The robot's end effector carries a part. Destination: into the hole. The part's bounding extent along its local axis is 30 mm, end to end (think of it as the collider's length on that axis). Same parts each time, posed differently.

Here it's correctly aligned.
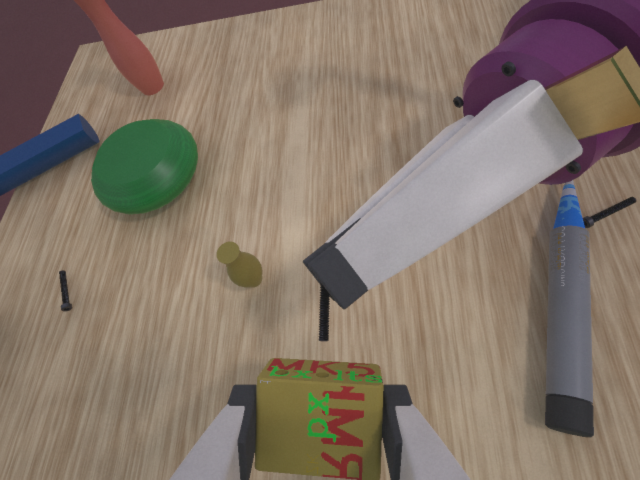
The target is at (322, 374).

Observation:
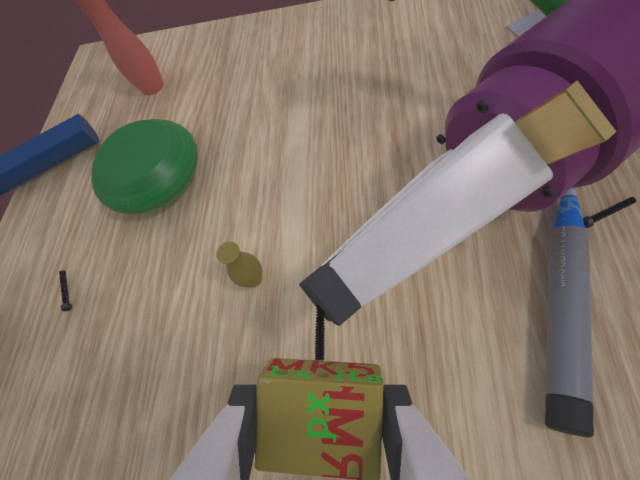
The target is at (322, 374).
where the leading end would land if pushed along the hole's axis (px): (319, 371)

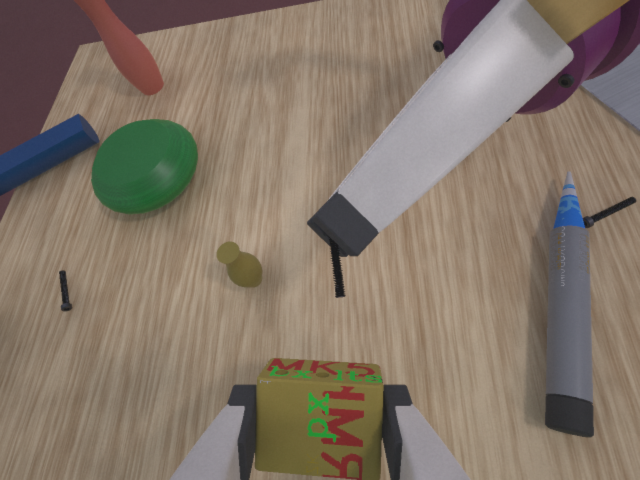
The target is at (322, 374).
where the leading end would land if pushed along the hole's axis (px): (338, 381)

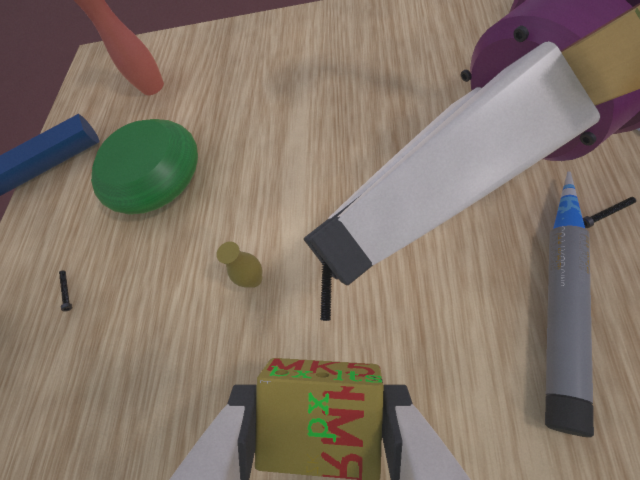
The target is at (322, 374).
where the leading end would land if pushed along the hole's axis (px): (323, 381)
